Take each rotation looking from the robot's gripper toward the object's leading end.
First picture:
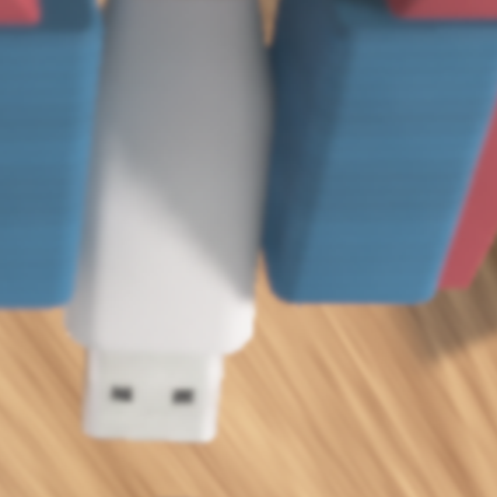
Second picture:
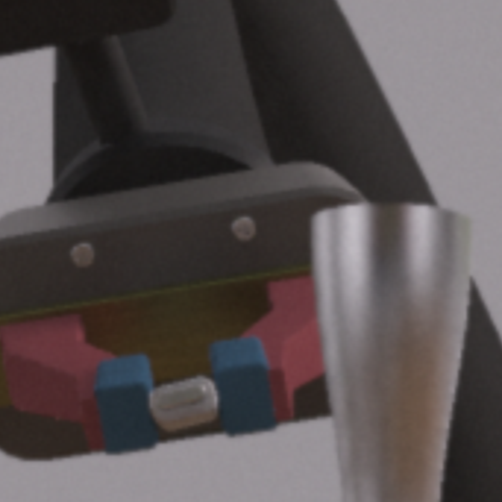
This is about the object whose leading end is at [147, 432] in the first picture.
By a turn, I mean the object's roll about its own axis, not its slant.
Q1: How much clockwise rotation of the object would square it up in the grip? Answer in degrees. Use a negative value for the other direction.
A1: -5
